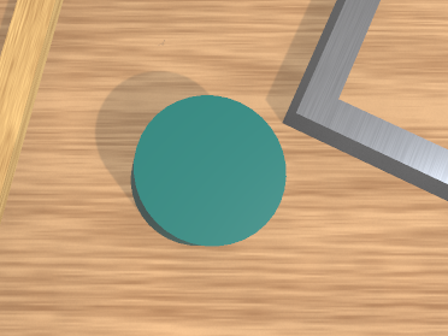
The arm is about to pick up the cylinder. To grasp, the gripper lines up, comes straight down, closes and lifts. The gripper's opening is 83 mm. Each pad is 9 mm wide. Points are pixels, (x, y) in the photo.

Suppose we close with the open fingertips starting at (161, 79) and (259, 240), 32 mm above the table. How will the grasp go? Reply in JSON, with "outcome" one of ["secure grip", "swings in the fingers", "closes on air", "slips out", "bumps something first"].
{"outcome": "secure grip"}
